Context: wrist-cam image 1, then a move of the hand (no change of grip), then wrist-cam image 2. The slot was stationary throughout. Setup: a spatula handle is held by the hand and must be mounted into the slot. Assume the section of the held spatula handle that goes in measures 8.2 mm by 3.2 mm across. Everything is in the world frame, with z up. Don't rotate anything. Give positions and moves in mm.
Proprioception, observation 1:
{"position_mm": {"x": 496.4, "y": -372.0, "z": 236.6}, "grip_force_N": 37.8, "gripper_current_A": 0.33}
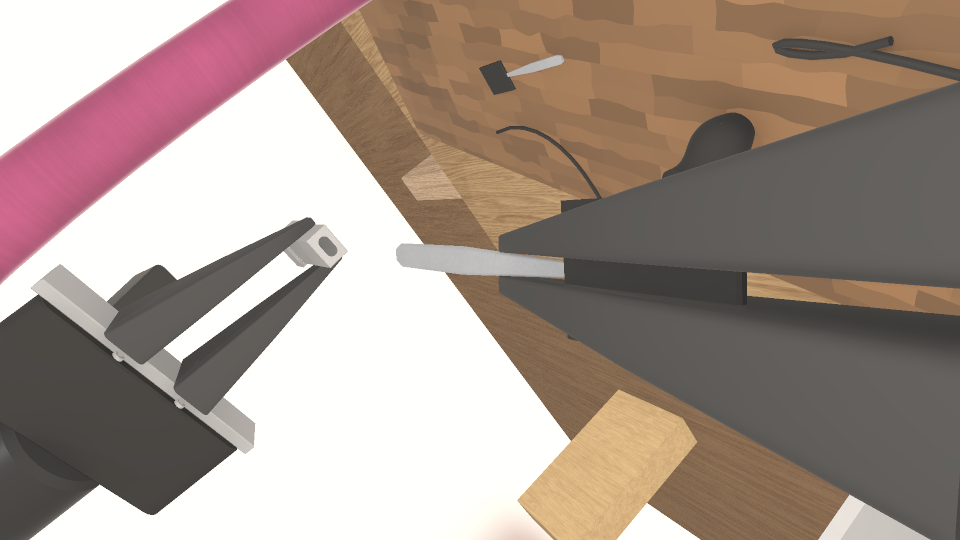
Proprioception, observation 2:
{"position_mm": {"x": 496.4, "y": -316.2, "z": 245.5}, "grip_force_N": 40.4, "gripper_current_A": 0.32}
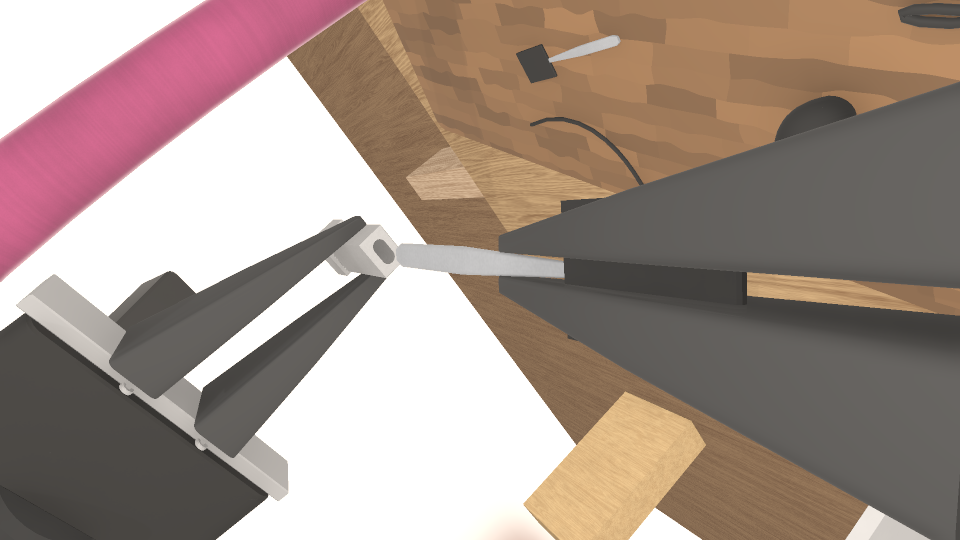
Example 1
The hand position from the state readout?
{"x": 496.4, "y": -316.2, "z": 245.5}
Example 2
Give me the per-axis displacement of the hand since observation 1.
{"x": 0.0, "y": 55.8, "z": 8.9}
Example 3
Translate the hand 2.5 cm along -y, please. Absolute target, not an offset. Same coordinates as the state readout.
{"x": 496.4, "y": -341.2, "z": 245.5}
